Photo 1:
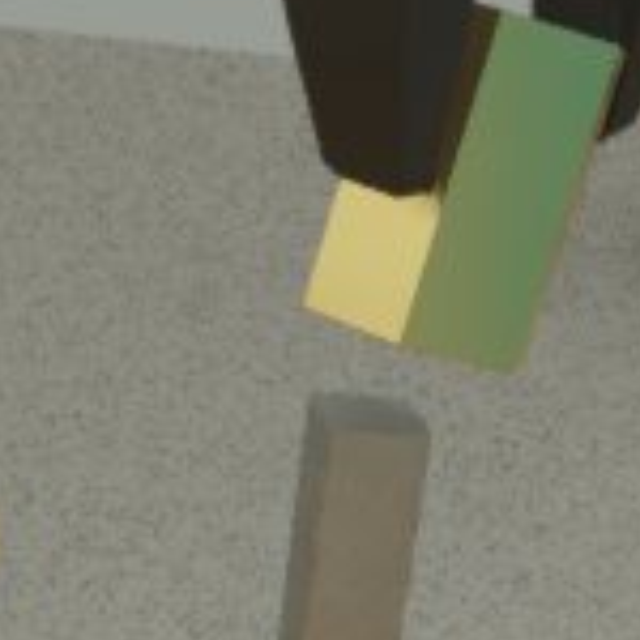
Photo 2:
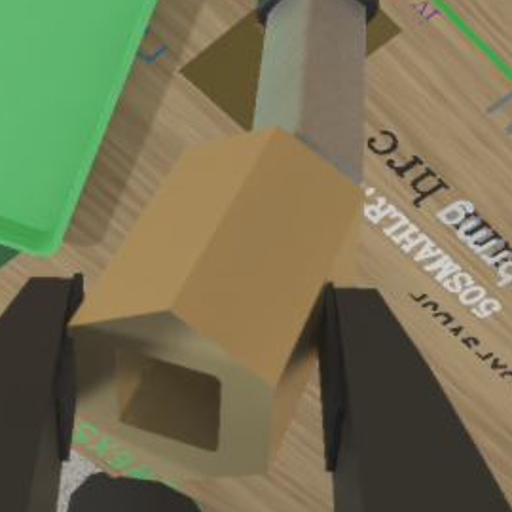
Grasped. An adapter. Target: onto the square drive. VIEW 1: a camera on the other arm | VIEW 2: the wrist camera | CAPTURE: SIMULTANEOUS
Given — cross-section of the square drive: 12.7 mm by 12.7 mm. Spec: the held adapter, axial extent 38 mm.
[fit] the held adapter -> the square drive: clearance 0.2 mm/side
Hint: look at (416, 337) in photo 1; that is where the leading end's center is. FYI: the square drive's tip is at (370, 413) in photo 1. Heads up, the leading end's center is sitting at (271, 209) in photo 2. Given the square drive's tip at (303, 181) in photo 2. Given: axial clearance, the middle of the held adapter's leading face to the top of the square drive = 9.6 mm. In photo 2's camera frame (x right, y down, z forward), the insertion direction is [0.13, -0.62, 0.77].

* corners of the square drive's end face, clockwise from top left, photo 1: (308, 391), (409, 396), (434, 436), (328, 431)
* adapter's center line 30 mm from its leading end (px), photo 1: (493, 88)
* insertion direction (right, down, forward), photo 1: [-0.11, 0.91, 0.40]
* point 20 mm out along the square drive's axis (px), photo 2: (296, 272)
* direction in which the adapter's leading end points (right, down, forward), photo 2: [0.38, -0.58, 0.72]
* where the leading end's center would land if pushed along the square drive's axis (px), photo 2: (276, 168)
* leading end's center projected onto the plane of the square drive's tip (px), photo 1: (404, 412)
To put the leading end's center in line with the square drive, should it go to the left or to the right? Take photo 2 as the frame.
right
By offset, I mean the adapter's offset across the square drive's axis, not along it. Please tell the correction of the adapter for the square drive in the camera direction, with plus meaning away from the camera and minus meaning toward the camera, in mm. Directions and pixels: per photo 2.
+1.9 mm
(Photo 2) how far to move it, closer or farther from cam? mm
farther, 1.9 mm
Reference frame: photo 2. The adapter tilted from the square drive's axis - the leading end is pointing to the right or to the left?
right
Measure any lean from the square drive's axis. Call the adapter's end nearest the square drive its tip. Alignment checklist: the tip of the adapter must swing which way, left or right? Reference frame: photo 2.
left
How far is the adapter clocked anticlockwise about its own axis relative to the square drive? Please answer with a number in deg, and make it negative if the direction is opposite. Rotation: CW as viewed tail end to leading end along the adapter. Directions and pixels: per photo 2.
36
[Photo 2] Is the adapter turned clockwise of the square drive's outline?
No.
